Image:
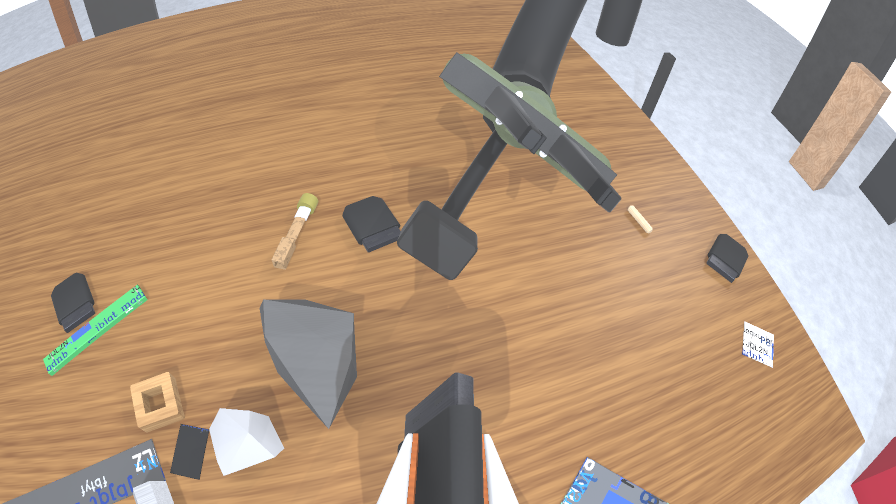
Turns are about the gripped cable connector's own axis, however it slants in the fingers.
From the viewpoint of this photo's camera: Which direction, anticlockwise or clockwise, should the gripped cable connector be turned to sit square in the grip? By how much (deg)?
anticlockwise, 29.3°

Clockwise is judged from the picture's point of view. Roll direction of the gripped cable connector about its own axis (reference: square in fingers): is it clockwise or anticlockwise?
clockwise

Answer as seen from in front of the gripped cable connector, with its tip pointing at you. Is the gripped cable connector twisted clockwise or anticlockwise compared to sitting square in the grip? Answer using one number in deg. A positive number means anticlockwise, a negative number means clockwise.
+29.3
